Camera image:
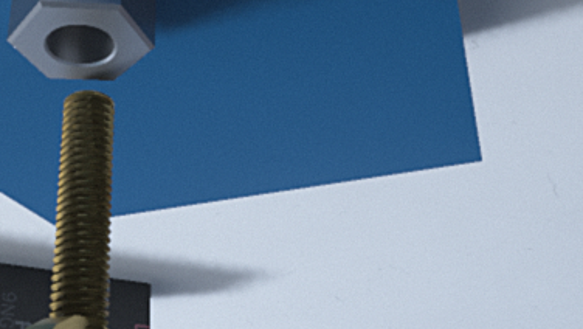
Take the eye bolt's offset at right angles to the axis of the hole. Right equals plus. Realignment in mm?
-1.4 mm

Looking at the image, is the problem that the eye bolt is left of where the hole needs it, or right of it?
It's right of it.

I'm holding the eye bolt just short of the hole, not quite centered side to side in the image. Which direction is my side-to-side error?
Rightward.

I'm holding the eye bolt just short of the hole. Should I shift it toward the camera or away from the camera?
I should shift it toward the camera.

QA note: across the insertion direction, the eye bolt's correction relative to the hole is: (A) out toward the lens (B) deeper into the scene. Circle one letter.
A
